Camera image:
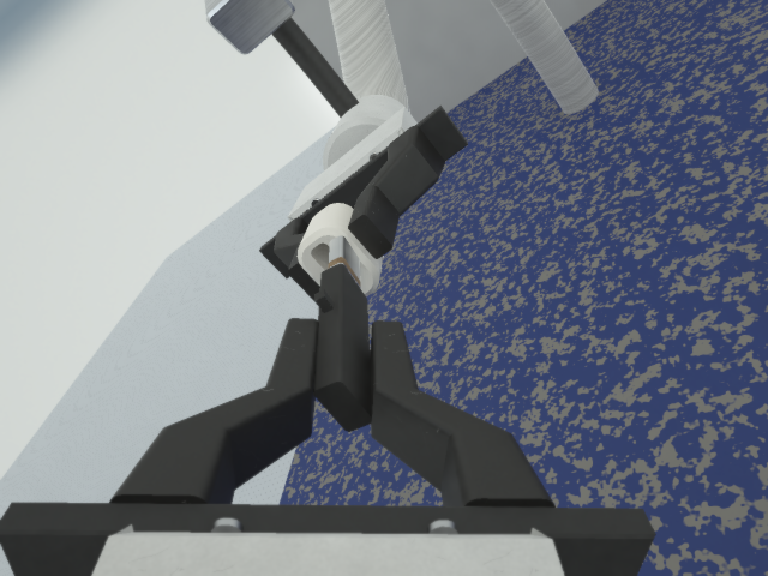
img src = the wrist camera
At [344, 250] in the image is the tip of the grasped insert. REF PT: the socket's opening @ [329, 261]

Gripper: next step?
Swing the grasped insert's back end 9° left and 5° towards the camera, pivoting on its tip. Turn it 11° counterclockwise, as seen from its back end. Move the grasped insert 3.7 mm left and 6.9 mm away from the camera. Then push it straight in.

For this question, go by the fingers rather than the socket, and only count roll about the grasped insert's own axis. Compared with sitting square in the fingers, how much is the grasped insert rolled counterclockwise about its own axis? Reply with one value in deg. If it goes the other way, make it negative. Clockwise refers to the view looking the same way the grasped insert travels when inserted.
31

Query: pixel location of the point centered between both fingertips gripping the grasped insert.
[345, 344]

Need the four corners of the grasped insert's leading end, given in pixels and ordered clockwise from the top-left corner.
[328, 241], [342, 234], [360, 260], [346, 267]

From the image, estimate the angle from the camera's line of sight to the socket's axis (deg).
28°

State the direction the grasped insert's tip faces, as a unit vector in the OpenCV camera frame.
[-0.05, -0.59, 0.81]

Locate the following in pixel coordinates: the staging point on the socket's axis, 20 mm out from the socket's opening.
[319, 290]

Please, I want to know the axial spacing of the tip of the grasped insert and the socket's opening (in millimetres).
2.9 mm

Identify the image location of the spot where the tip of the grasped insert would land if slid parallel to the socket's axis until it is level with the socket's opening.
[346, 247]

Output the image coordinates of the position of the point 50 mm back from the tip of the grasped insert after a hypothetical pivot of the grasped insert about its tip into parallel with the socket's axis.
[319, 337]

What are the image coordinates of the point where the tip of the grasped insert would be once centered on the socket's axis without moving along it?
[328, 265]
